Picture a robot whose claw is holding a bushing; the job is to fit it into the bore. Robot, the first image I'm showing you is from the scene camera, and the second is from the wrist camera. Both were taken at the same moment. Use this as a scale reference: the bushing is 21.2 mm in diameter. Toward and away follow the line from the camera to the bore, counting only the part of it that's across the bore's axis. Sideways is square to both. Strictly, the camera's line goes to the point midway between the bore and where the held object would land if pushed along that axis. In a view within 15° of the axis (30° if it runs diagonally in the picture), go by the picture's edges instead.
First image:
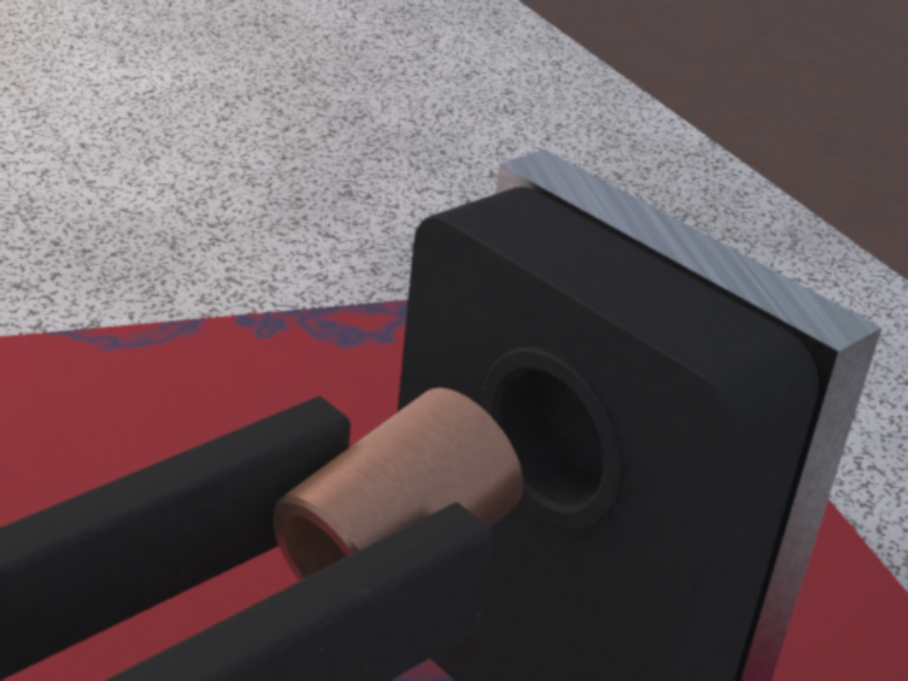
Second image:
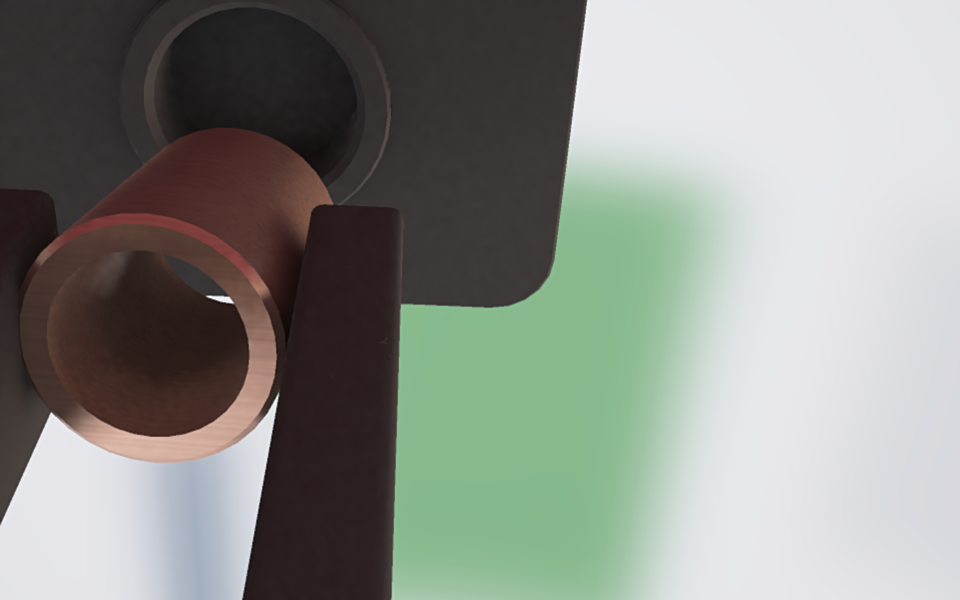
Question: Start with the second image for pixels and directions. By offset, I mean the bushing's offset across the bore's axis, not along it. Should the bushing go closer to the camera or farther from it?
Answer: Closer
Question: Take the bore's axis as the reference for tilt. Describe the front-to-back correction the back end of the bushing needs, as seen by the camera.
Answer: Leaning away from the camera
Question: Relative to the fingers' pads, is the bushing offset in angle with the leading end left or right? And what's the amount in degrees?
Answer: right, 5 degrees
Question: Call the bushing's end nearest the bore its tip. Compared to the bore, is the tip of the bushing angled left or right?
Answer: Right.
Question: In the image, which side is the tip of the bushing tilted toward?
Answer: Right
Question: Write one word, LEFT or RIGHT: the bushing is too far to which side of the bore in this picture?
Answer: RIGHT
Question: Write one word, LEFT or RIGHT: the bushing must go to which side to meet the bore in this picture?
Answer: LEFT
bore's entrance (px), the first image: (545, 440)
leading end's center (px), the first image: (468, 450)
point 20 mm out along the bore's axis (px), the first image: (452, 487)
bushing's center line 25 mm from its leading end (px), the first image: (345, 547)
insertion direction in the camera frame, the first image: [0.73, -0.30, 0.61]
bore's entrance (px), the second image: (255, 109)
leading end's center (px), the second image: (234, 231)
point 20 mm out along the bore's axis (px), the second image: (230, 189)
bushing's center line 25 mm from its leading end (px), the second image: (163, 325)
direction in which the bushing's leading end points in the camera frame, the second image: [0.03, -0.36, 0.93]
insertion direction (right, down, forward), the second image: [-0.04, -0.53, 0.85]
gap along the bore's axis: 18 mm
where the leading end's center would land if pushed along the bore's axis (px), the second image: (255, 157)
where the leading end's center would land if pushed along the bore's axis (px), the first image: (551, 410)
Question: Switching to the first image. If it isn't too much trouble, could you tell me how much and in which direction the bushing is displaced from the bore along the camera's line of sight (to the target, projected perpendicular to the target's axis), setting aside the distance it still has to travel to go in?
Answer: 4 mm toward the camera
